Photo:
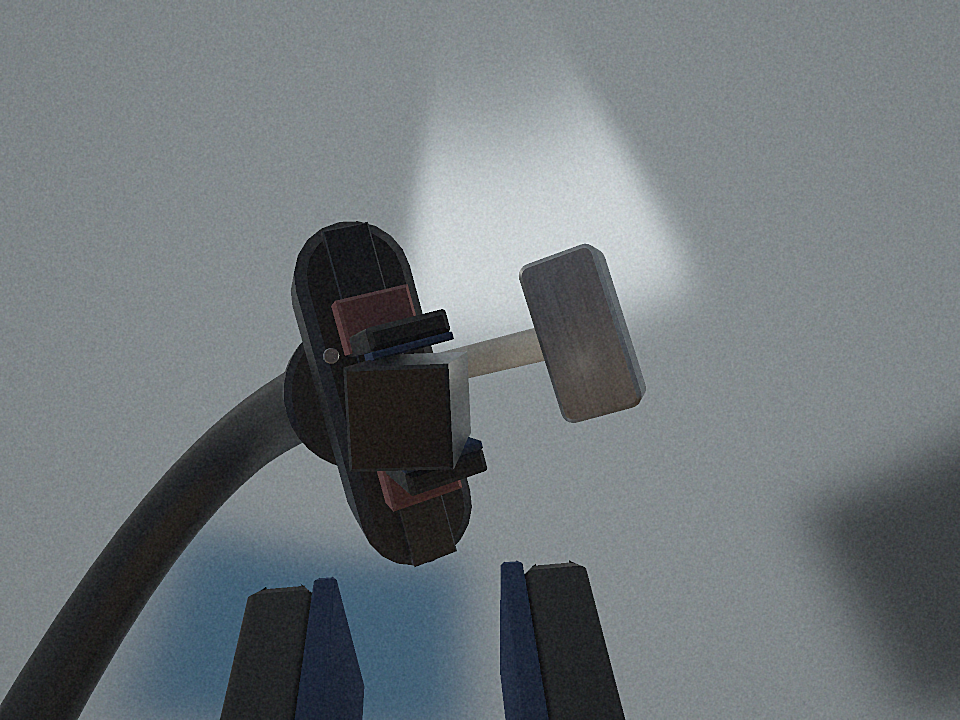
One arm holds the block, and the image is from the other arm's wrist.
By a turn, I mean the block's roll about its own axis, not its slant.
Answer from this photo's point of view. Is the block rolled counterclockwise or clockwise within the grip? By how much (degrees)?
Clockwise, 12.2°
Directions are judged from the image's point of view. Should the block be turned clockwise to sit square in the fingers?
No
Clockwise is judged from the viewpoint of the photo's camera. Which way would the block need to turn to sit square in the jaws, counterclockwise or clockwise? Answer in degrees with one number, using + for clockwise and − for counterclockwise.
-12.2
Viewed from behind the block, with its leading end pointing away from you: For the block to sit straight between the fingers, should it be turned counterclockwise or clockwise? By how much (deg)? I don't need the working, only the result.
Clockwise, 12.2°
